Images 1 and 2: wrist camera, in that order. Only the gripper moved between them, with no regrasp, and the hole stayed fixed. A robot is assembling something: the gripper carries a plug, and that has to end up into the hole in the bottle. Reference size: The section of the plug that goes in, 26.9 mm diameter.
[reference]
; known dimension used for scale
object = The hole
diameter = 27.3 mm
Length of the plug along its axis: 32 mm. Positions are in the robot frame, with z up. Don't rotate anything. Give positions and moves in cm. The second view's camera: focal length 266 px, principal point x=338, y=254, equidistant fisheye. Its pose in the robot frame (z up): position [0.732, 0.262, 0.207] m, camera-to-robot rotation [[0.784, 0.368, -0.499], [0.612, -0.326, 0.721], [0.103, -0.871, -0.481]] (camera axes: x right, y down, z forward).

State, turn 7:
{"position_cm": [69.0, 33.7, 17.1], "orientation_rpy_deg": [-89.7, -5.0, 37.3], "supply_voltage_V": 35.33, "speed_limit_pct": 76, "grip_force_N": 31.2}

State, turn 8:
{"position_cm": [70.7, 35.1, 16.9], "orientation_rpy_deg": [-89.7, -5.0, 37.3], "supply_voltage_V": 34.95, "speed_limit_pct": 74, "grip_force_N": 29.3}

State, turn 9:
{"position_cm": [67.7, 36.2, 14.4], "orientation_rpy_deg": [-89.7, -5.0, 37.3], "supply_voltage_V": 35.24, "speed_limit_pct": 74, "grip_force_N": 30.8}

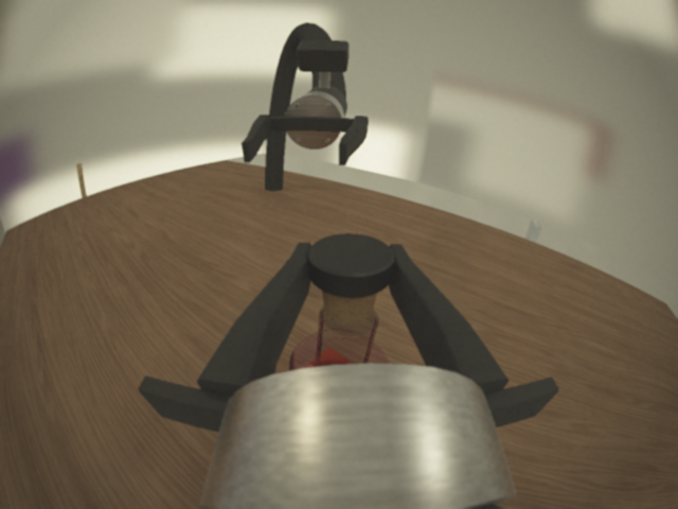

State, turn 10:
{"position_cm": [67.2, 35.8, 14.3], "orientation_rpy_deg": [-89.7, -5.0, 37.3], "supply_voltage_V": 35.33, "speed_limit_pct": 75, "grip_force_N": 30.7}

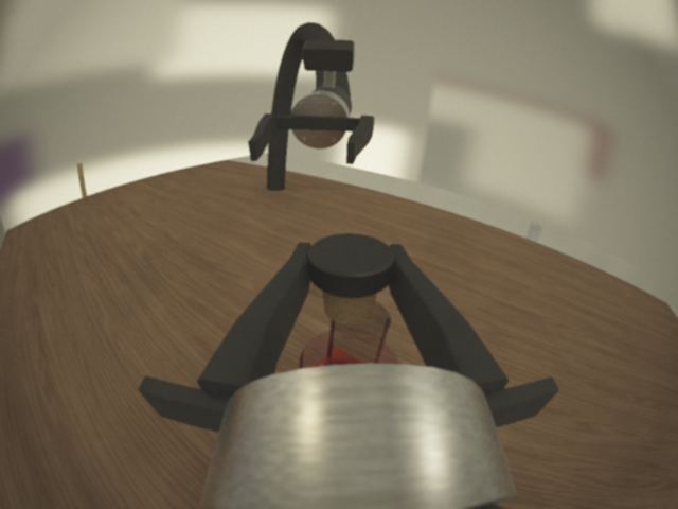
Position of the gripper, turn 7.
[69.0, 33.7, 17.1]
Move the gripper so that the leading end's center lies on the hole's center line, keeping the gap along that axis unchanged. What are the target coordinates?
[67.9, 36.0, 14.3]
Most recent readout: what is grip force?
30.7 N
